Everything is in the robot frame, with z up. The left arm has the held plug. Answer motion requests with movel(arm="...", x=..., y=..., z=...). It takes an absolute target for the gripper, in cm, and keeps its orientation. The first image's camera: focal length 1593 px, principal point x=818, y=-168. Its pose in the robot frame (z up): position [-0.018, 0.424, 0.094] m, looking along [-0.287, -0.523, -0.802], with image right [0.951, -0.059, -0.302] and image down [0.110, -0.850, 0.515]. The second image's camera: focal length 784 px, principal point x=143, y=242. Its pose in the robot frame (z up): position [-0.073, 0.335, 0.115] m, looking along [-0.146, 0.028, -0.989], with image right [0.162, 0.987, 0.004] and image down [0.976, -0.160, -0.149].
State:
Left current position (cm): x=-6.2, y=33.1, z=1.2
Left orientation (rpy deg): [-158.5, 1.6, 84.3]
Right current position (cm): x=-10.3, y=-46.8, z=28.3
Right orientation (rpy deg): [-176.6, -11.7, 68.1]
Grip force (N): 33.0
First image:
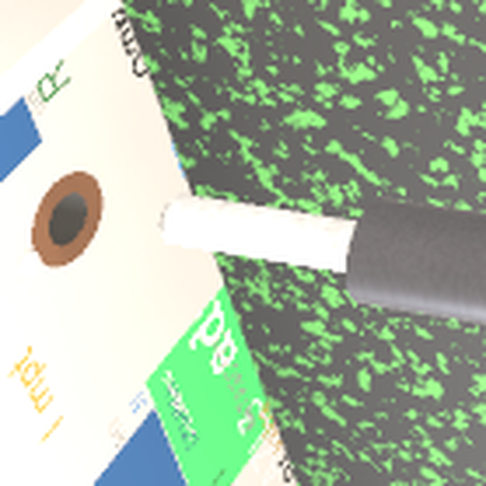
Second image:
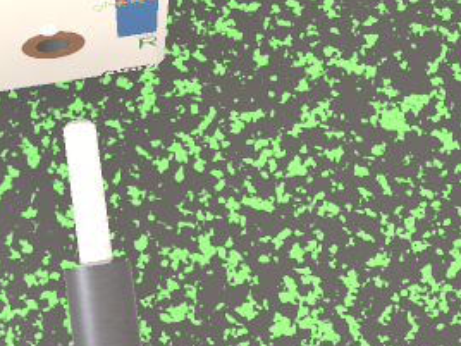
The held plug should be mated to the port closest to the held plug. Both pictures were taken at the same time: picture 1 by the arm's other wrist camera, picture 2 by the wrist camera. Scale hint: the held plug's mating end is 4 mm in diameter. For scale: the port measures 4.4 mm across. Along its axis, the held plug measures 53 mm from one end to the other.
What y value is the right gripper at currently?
-46.8 cm
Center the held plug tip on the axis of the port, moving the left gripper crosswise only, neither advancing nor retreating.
movel(arm="left", x=-6.2, y=32.9, z=1.3)
